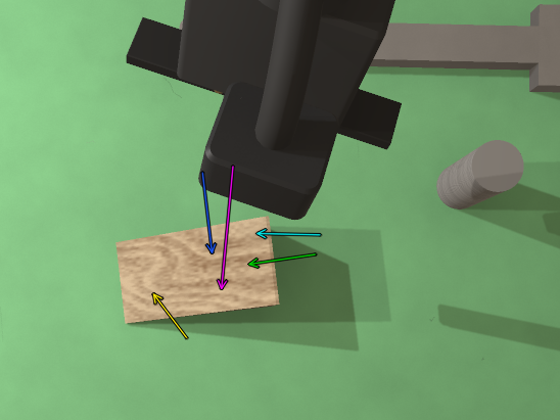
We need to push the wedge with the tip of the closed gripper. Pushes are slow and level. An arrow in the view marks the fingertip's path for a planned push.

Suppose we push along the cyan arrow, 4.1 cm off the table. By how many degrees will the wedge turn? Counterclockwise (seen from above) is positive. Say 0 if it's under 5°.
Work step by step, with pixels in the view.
The push goes from (320, 234) to (257, 233).
In the view, it goes mostly left.
The center of mass is at (216, 270).
The push's line passes above the center of mass.
Pushing left, above the center of mass, turns it counterclockwise.
Answer: 8
